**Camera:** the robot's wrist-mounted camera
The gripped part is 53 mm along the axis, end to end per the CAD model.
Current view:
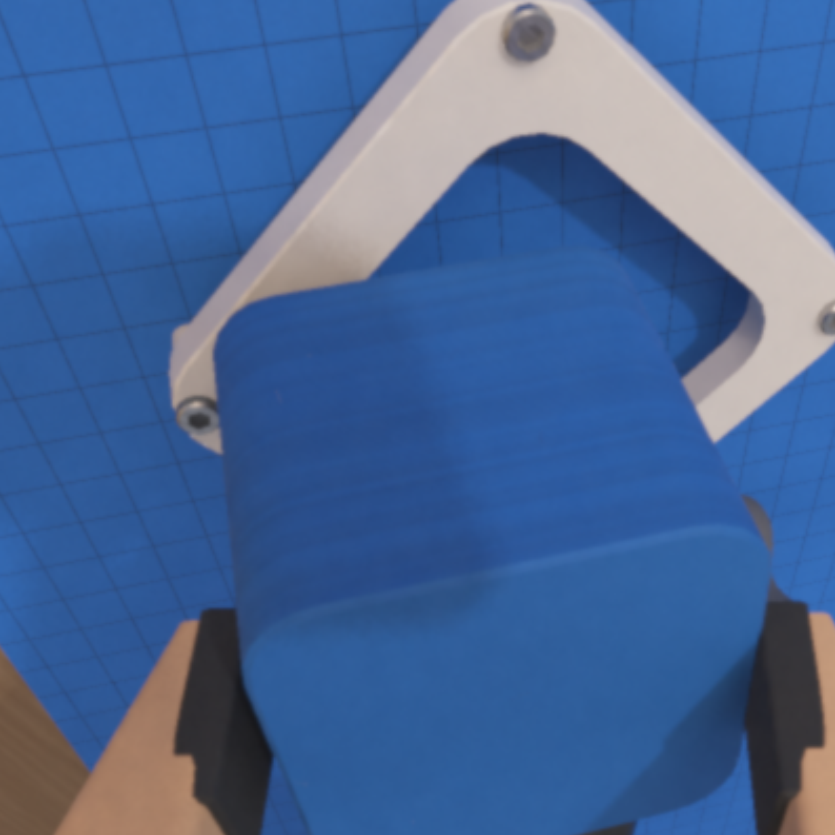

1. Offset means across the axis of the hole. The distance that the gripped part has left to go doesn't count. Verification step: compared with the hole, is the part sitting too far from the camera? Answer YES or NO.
YES
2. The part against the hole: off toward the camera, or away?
away
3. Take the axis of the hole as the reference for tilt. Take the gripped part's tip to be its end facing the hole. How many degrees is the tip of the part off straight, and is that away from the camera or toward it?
4°, away from the camera
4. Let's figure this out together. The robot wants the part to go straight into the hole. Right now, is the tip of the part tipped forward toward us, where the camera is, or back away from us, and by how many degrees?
Back away from us, 4 degrees.
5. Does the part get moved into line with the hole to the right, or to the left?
right
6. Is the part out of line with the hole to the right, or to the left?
left
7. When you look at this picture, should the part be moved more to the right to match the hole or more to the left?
right
